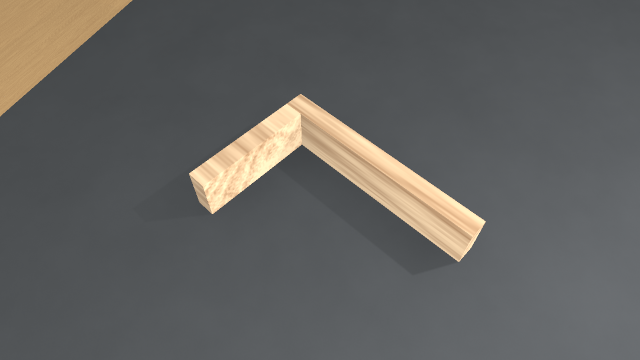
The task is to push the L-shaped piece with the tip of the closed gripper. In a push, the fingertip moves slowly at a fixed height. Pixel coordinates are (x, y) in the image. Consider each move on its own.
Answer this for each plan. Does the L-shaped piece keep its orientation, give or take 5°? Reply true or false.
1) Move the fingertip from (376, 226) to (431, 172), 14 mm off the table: false
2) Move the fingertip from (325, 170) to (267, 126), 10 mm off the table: true
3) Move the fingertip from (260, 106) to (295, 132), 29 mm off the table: true
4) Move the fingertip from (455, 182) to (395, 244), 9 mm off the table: false
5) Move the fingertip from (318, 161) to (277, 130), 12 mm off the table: true
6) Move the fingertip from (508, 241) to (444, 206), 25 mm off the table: true
